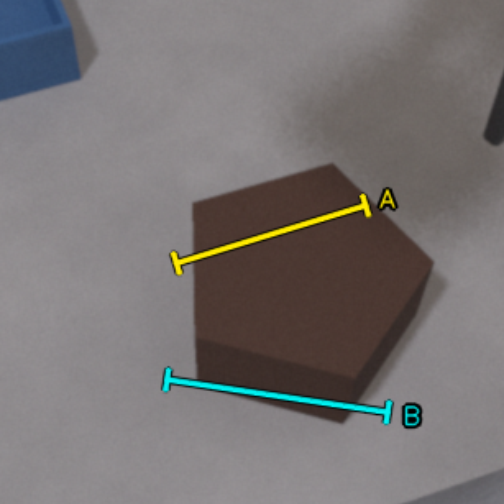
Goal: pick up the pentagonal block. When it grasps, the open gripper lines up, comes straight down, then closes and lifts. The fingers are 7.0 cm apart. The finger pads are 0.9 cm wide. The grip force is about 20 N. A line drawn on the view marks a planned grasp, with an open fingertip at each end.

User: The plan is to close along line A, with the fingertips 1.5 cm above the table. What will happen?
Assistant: It's held firmly, and lifts cleanly.
